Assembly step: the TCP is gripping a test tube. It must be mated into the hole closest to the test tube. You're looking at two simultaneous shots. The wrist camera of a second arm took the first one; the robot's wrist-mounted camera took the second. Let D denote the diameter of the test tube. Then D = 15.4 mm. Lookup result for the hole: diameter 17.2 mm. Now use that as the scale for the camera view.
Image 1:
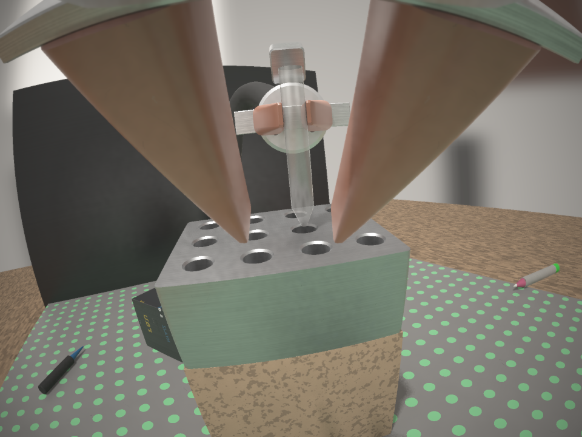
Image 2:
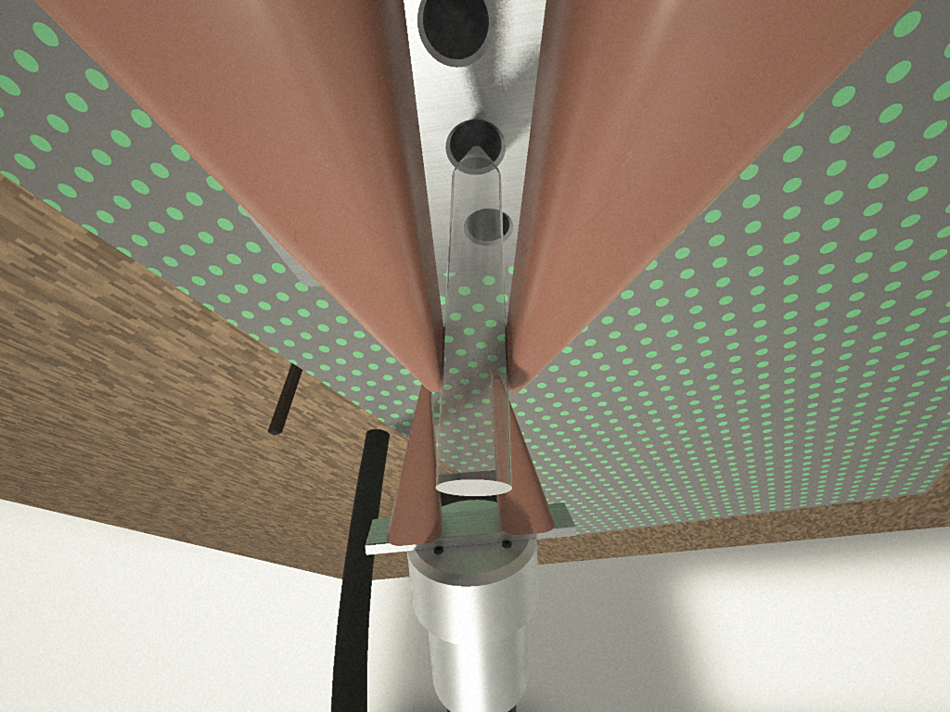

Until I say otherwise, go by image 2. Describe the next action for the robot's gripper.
It's lined up and straight, so push it straight in.
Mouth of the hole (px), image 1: (304, 228)
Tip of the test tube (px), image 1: (304, 225)
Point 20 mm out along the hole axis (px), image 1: (302, 200)
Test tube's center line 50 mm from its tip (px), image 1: (298, 154)
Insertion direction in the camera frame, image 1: [0.09, 0.95, 0.31]
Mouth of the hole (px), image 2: (475, 148)
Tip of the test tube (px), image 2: (476, 151)
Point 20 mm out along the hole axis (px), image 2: (475, 189)
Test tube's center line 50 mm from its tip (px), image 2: (475, 268)
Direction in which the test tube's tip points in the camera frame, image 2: [0.01, -0.87, 0.49]
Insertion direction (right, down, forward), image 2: [0.00, -0.87, 0.49]
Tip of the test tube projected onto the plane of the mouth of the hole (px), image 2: (476, 148)
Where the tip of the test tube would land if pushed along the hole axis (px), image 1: (304, 228)
